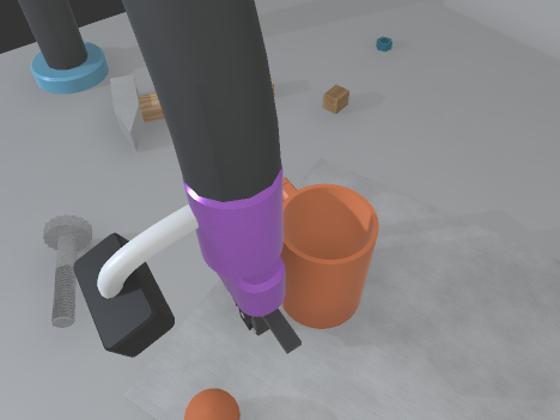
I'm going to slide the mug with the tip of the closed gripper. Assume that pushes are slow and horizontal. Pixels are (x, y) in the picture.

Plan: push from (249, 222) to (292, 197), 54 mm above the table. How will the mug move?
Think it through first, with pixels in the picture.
In the picture, it goes mostly right.
The center of mass is at (317, 257). Projected to the push's height, it's at (318, 248).
The push's line passes above the center of mass.
Pushing right, above the center of mass, turns it clockwise.
Answer: It slides, and turns clockwise by about 30° (seen from above).
